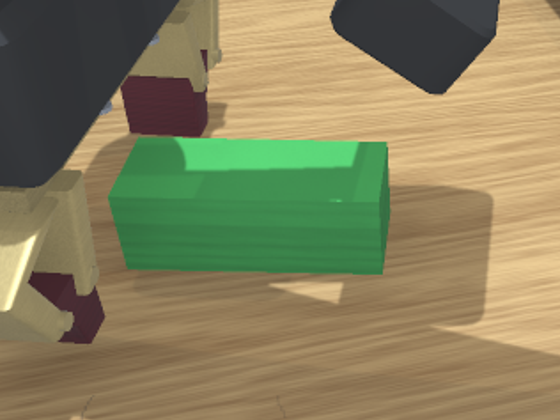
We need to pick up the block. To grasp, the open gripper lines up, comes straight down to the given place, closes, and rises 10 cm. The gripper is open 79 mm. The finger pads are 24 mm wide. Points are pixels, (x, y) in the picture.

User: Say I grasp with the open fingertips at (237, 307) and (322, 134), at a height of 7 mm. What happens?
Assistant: It's held firmly, and lifts cleanly.
